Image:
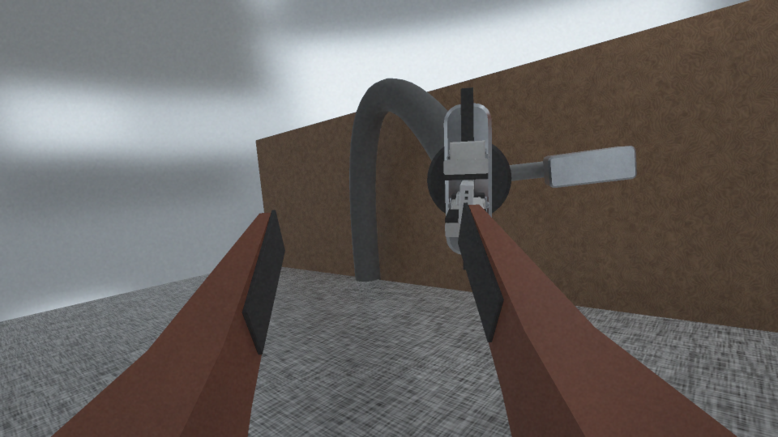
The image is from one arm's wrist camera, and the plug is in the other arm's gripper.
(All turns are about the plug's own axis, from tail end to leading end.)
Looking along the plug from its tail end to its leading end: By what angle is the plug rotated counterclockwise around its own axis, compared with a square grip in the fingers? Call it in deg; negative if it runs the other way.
+3.6
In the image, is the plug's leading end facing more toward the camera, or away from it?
Toward
